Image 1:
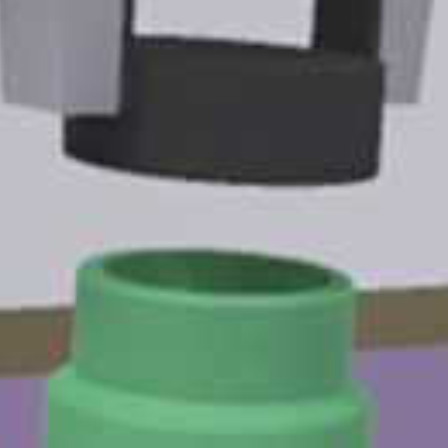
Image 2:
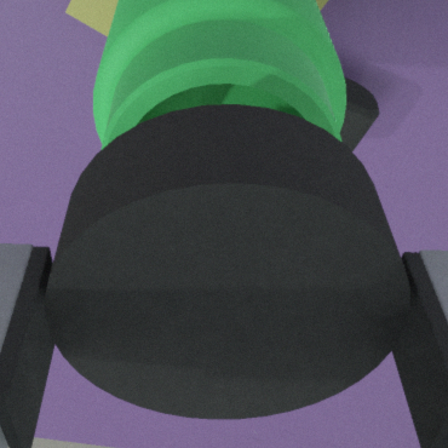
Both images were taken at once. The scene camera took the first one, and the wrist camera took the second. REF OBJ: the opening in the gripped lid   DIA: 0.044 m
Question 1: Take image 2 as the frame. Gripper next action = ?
It's lined up and straight, so push it straight on.
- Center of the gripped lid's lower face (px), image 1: (222,162)
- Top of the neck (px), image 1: (218,272)
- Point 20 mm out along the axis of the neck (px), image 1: (225,143)
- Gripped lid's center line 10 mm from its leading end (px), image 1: (226,97)
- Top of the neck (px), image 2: (221,173)
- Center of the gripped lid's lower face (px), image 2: (222,239)
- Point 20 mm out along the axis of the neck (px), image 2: (224,252)
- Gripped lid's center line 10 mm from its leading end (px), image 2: (224,287)
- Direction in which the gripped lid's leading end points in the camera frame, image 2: [0.01, -0.67, 0.75]
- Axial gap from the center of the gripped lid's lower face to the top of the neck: 17.2 mm
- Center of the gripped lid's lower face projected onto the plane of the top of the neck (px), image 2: (219,173)
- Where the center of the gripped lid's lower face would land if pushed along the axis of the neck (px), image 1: (217,272)
